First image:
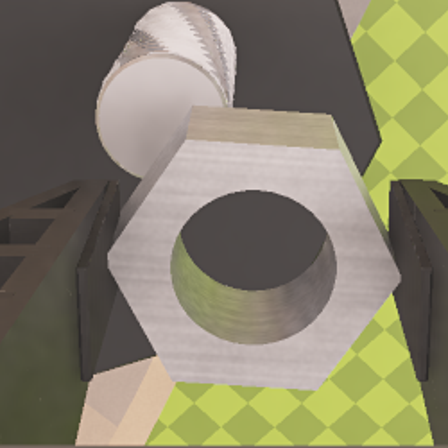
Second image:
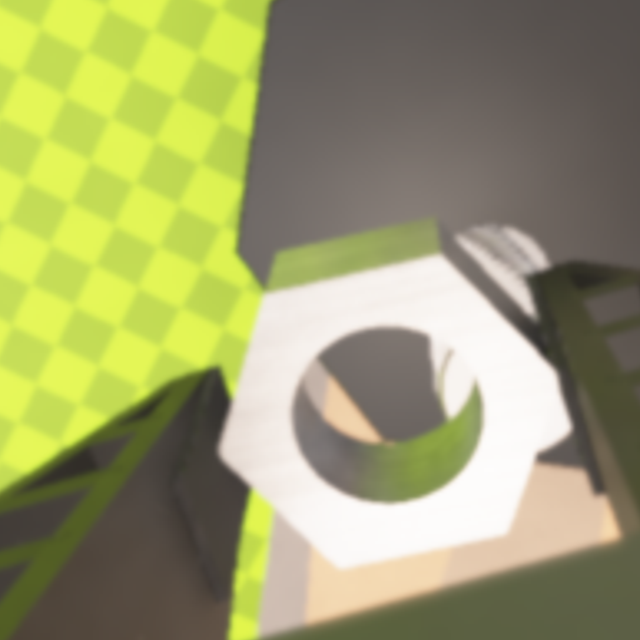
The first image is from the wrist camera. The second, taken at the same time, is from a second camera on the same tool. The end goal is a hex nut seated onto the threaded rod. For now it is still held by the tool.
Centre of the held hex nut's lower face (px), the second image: (388, 362)
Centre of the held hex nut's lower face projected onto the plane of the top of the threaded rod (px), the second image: (387, 333)
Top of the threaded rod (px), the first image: (162, 119)
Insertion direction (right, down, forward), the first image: [0.00, -0.28, 0.96]
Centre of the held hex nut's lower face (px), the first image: (253, 221)
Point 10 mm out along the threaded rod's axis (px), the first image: (156, 138)
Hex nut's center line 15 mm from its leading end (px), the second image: (388, 409)
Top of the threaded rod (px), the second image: (515, 386)

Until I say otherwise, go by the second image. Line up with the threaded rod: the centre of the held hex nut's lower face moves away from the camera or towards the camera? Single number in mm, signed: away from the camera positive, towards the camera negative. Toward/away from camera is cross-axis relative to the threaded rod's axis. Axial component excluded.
9

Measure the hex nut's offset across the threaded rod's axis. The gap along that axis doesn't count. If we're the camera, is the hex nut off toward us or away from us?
toward us
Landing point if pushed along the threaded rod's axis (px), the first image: (253, 196)

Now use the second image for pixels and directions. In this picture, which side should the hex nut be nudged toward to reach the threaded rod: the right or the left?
It should be nudged toward the right.

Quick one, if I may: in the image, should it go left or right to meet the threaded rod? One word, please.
right
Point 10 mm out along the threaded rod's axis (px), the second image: (523, 416)
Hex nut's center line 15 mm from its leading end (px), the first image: (253, 262)

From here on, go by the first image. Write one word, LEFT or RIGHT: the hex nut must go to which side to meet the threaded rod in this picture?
LEFT
